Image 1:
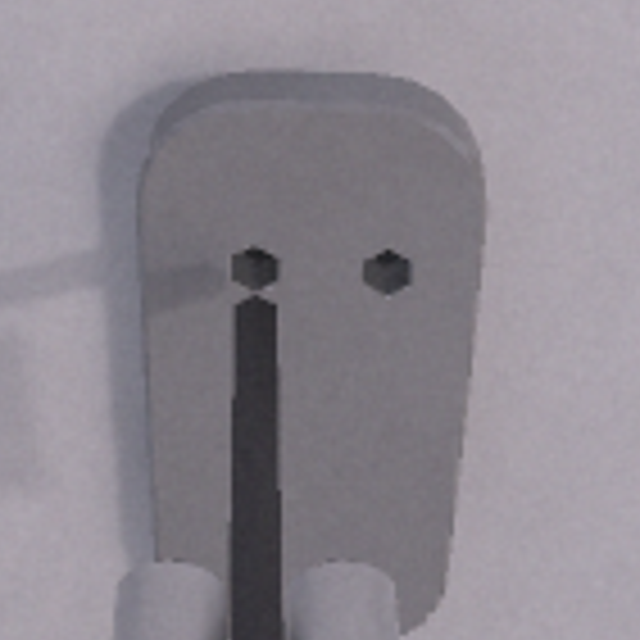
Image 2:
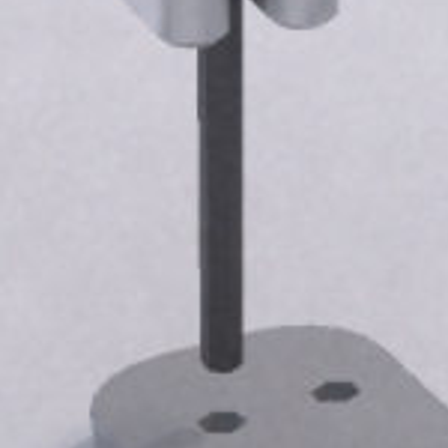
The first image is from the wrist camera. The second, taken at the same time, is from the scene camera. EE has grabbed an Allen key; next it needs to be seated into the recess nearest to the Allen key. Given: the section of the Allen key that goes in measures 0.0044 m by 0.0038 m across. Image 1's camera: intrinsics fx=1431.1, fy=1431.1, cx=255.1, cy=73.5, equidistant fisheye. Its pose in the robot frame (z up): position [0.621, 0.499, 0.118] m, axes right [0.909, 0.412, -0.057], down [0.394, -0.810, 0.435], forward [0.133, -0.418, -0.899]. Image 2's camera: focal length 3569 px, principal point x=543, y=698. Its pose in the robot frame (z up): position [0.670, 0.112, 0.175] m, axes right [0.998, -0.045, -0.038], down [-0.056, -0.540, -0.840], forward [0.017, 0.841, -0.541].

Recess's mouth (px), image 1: x=254, y=269
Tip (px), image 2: x=222, y=364
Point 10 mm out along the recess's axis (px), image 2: x=213, y=331
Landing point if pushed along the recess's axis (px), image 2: x=227, y=421
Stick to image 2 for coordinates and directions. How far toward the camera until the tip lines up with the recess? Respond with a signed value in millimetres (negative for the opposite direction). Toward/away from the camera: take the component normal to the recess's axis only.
0
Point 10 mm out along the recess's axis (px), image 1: x=247, y=332
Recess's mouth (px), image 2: x=222, y=421
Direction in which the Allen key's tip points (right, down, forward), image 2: [-0.05, 0.82, 0.57]
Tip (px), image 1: x=255, y=311
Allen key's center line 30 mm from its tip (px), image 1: x=255, y=567
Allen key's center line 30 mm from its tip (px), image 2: x=220, y=87
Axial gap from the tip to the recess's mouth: 6 mm
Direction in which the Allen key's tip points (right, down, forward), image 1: [0.00, -0.50, 0.87]
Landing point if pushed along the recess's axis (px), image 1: x=259, y=272
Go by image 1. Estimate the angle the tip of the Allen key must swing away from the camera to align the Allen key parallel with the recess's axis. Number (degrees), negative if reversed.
4
